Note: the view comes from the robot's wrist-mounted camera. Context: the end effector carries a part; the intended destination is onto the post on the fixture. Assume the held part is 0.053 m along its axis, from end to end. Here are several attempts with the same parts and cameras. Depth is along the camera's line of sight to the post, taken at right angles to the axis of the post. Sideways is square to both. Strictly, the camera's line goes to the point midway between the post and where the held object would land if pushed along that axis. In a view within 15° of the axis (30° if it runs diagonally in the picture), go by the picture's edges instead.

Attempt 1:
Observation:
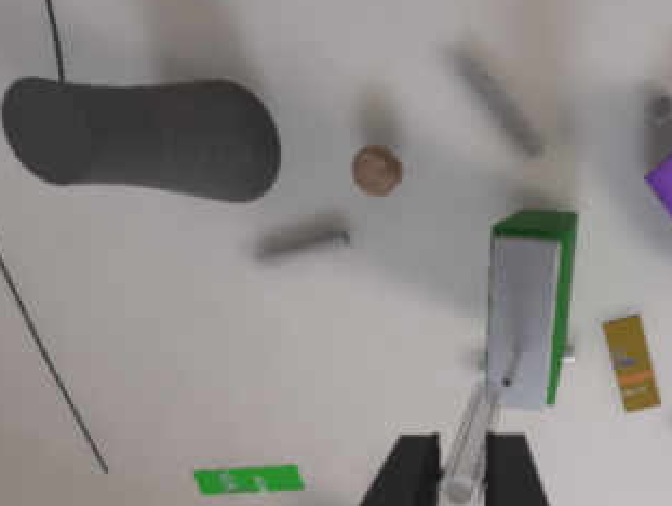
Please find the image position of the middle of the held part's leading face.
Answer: (488,394)

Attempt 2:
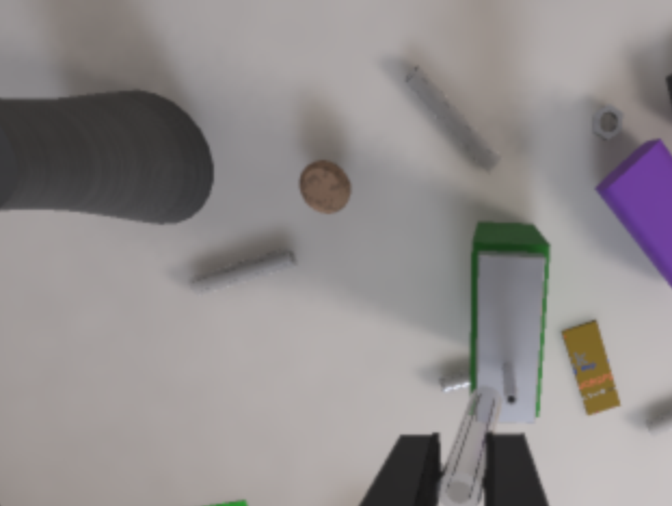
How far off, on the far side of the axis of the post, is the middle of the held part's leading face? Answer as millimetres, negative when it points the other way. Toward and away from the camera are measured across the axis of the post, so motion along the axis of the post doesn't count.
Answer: -2.7
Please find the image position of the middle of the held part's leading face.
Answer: (486,400)

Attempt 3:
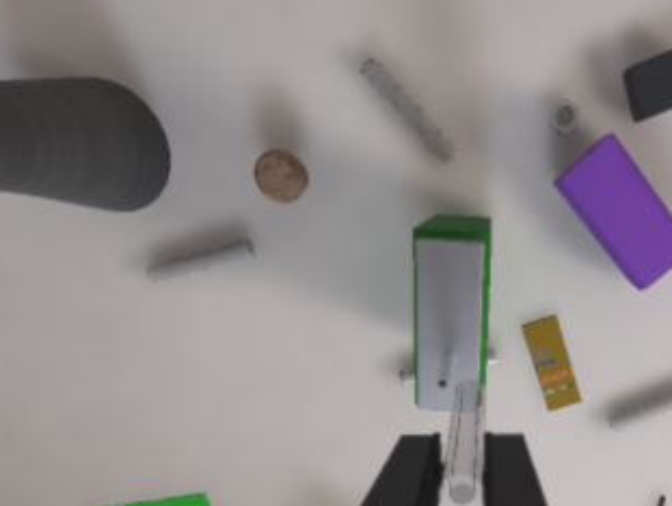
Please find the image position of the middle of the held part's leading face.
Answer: (470,393)

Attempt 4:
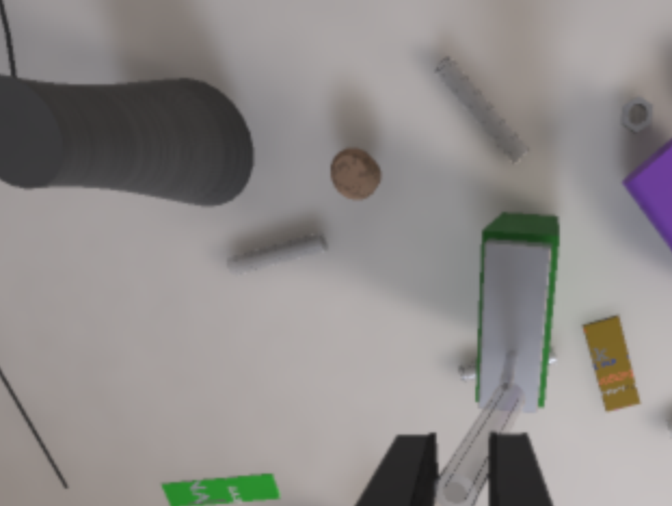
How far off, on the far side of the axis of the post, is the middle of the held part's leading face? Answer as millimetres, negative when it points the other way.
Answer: -1.4
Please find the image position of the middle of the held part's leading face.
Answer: (509,397)

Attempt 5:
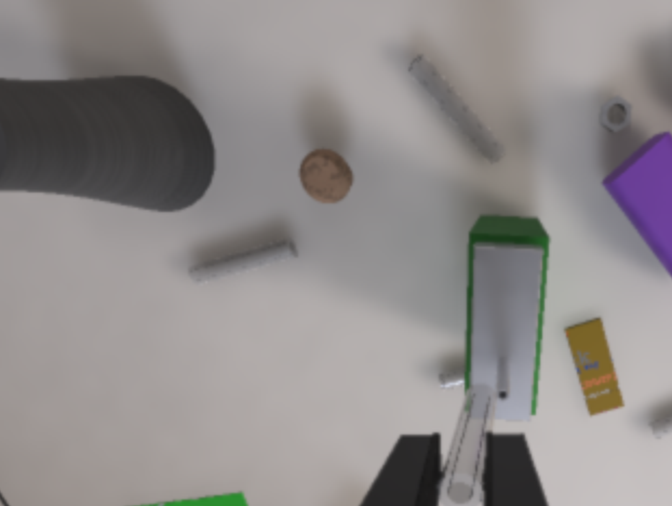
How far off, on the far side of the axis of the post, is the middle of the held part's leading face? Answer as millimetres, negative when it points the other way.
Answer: 0.6
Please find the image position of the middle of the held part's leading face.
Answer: (481,398)

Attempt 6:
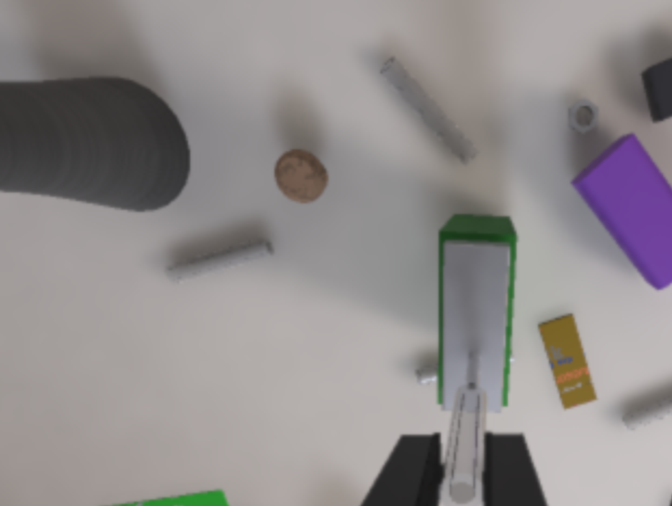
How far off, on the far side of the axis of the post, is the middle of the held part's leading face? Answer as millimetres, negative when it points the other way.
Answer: 0.0
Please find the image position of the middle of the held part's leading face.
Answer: (470,398)

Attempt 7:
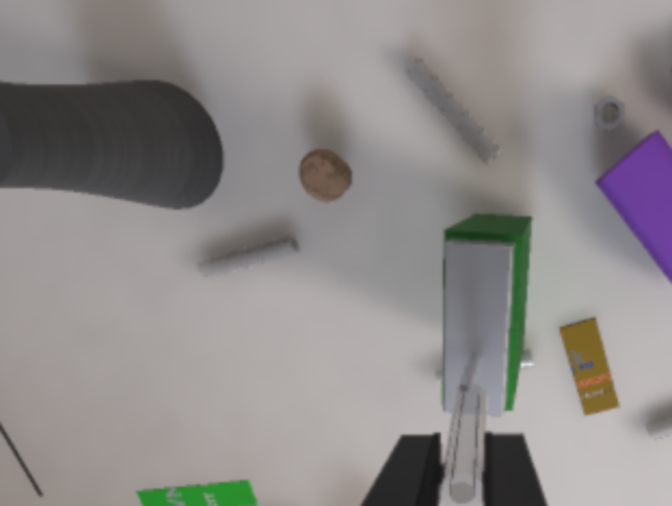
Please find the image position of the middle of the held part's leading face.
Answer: (470,398)

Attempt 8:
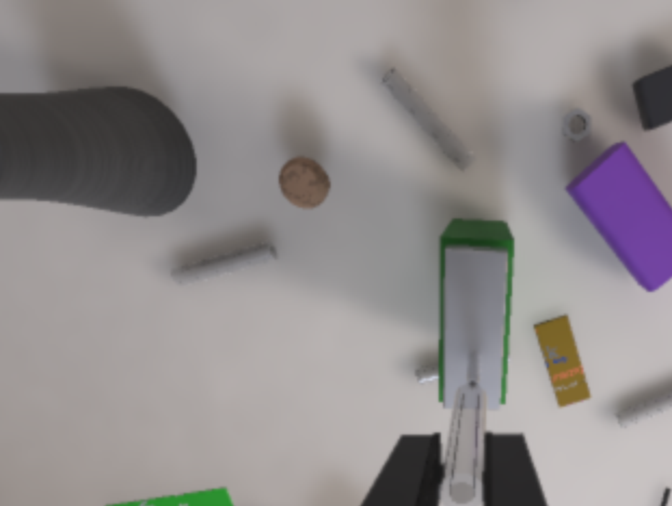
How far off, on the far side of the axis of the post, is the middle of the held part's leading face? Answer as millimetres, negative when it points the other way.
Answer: -2.9
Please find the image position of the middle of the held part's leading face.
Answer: (470,398)
